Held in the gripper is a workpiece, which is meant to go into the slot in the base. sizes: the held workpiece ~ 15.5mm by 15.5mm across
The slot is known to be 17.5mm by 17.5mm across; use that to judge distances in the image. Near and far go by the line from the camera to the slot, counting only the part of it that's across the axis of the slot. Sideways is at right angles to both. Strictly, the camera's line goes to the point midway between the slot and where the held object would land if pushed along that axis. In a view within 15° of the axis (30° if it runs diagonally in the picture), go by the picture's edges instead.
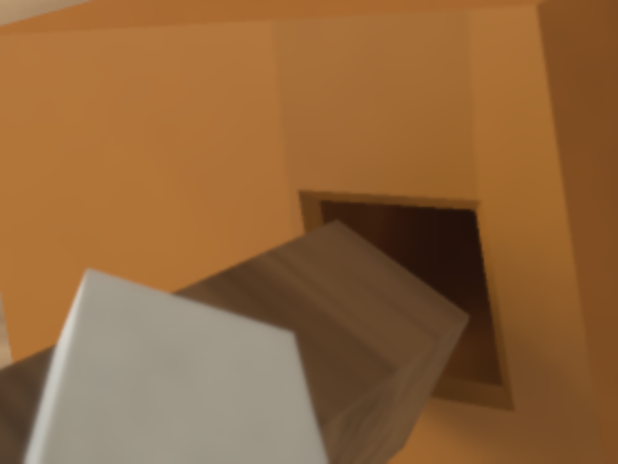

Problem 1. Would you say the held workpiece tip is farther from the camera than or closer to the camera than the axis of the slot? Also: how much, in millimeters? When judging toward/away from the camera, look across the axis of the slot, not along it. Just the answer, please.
3.0 mm farther
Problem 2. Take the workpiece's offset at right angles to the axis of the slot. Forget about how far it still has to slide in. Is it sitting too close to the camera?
No
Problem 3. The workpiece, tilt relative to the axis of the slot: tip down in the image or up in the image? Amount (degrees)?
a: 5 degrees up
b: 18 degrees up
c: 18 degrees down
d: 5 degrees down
d
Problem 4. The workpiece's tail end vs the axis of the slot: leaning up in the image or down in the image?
Up
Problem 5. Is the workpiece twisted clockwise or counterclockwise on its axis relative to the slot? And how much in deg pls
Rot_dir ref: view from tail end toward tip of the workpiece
31 degrees clockwise
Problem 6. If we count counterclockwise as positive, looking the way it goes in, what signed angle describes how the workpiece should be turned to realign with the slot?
31°
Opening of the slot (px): (400, 295)
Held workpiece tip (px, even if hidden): (373, 328)
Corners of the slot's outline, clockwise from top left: (312, 204), (469, 215), (497, 394), (337, 366)
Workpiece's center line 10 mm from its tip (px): (323, 360)
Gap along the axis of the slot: 2.8 mm
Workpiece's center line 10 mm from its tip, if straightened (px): (324, 375)
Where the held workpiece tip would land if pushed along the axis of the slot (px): (386, 316)
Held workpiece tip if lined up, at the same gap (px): (387, 306)
